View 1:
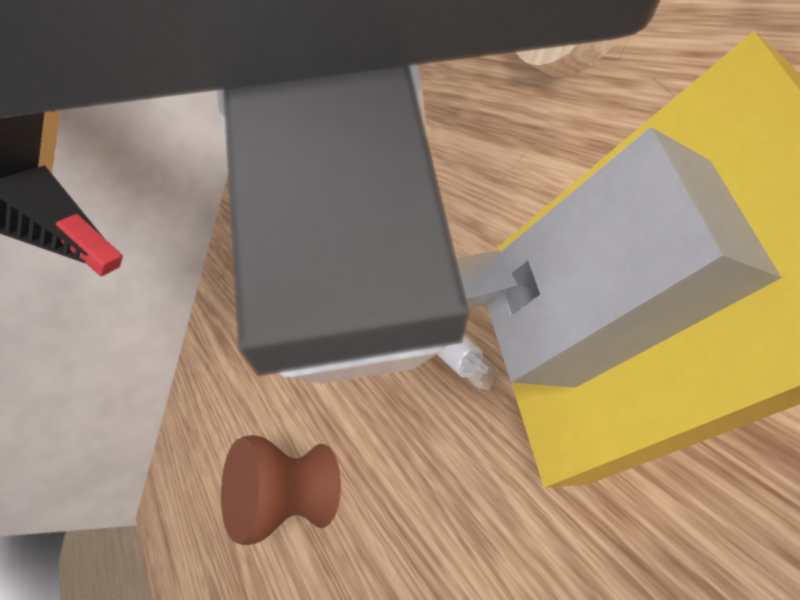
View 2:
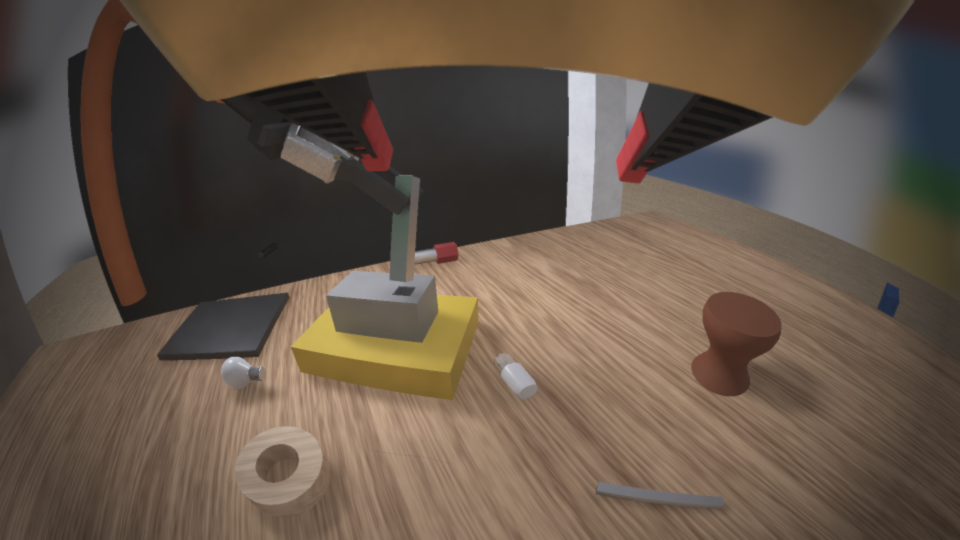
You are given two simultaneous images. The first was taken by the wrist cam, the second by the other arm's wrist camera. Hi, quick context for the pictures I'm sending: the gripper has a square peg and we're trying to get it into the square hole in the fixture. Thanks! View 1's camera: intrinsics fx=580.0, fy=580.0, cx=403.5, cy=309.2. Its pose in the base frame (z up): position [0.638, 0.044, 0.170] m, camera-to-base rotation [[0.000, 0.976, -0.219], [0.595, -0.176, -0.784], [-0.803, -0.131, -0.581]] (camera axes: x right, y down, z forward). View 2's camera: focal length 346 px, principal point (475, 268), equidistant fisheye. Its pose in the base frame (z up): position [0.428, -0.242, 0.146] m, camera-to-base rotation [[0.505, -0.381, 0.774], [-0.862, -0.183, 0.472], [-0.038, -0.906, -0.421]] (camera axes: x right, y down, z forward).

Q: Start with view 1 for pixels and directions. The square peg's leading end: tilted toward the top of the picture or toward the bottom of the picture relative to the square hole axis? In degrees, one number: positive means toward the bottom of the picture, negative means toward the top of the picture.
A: -16

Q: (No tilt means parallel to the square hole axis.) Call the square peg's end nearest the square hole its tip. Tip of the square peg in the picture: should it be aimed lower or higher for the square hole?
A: lower

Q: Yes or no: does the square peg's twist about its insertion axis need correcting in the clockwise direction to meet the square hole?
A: No

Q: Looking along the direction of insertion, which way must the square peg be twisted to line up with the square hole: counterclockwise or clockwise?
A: counterclockwise

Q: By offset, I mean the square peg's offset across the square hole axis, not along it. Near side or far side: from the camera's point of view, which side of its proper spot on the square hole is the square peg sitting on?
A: Far side

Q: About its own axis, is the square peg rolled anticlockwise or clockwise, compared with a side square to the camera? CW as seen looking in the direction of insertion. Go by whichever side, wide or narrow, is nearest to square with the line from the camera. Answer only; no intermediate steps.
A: Anticlockwise

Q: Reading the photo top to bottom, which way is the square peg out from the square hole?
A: Toward the top

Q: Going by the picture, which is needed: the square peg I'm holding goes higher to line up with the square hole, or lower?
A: lower

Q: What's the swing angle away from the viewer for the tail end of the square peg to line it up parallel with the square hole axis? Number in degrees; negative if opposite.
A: 11

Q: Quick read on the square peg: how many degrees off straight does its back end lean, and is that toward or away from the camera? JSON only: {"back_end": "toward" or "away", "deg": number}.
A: {"back_end": "toward", "deg": 11}
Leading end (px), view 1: (495, 277)
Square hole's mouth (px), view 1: (518, 287)
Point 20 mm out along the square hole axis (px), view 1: (474, 277)
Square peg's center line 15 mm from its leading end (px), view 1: (465, 284)
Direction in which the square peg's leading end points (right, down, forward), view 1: [0.72, -0.18, 0.67]
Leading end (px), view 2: (401, 280)
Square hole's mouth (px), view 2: (404, 290)
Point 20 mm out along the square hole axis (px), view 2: (400, 265)
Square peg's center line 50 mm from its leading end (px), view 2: (405, 209)
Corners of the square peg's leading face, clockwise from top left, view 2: (389, 280), (397, 278), (413, 280), (405, 282)
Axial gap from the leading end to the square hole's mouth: 9.8 mm
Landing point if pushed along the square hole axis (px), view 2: (403, 292)
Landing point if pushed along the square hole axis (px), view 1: (516, 281)

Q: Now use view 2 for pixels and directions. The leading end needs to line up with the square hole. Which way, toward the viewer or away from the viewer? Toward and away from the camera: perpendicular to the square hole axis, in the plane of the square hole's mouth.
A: Away

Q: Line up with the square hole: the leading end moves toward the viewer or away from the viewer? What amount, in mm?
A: Away, 2.1 mm
